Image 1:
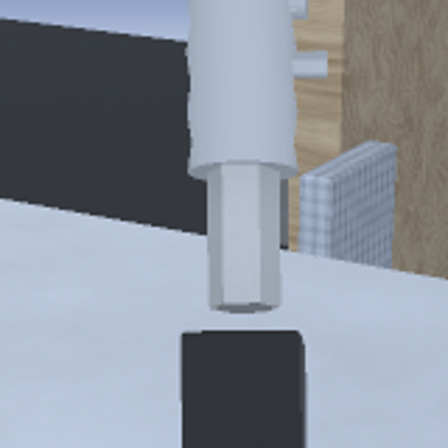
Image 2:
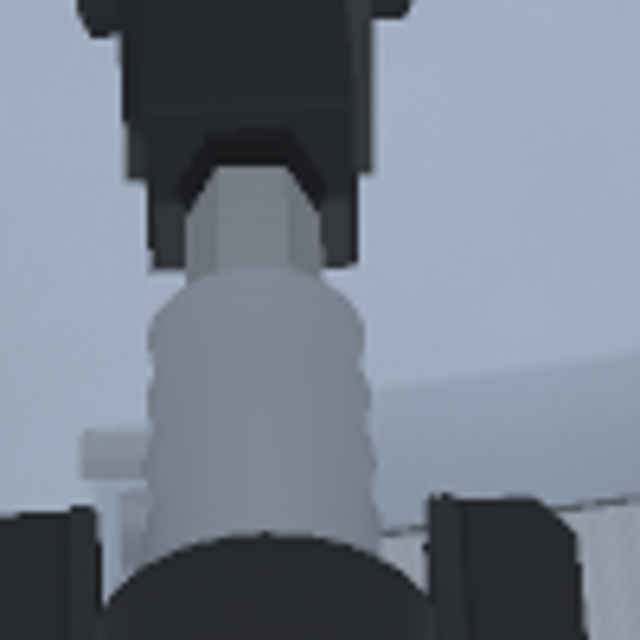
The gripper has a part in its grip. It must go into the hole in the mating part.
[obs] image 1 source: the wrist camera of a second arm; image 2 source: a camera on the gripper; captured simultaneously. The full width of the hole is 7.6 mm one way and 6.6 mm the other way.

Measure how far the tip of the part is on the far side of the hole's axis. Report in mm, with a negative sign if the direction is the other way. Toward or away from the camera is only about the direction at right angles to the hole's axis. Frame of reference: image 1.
0.0
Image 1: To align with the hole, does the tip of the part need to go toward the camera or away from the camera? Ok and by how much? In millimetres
0.0 mm
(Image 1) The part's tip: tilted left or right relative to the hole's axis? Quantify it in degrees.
0°
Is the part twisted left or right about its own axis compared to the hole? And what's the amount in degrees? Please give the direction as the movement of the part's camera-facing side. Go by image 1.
0°
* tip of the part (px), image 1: (244, 308)
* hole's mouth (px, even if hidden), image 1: (245, 337)
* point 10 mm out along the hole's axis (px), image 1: (243, 226)
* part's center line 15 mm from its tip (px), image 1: (242, 141)
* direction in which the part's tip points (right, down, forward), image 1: [0.01, 1.00, 0.02]
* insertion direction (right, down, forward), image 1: [0.01, 1.00, 0.02]
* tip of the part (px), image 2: (252, 215)
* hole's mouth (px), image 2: (251, 190)
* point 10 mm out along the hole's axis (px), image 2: (254, 288)
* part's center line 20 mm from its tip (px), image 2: (259, 429)
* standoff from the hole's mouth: 2.7 mm
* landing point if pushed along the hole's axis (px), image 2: (251, 190)
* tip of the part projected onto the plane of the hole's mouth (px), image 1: (245, 337)
